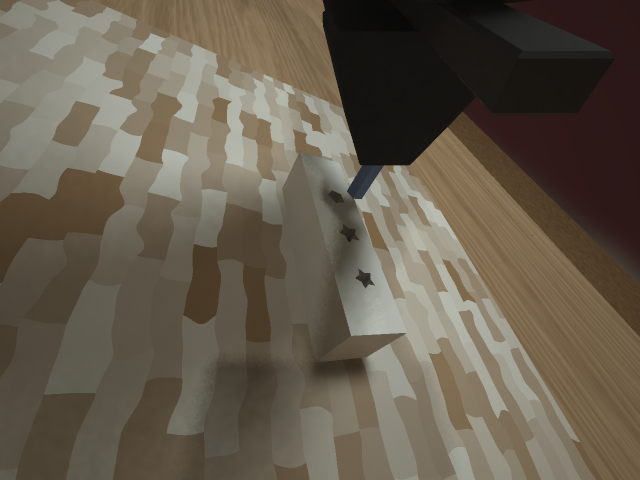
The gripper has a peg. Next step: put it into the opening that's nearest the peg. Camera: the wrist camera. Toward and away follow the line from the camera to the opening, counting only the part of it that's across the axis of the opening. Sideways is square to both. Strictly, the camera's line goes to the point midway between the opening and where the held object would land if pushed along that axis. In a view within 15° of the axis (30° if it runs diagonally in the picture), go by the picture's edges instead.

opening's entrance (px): (336, 196)
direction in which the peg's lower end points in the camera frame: [-0.37, 0.61, 0.70]
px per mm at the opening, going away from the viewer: 1.3
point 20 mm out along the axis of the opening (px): (361, 159)
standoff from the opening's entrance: 4.1 mm
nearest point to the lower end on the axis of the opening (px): (341, 189)
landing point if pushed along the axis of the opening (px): (349, 200)

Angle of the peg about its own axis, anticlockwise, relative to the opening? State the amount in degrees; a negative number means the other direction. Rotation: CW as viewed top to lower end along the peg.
-12.9

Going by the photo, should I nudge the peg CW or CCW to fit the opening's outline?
Nudge it 12.9° CCW.

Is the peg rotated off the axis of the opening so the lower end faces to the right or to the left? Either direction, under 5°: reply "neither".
neither

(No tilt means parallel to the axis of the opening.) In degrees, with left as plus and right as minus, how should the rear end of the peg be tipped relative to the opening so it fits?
-3.4°

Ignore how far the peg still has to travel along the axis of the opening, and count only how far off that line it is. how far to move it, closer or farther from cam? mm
closer, 3.8 mm

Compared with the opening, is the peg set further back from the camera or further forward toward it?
Further back
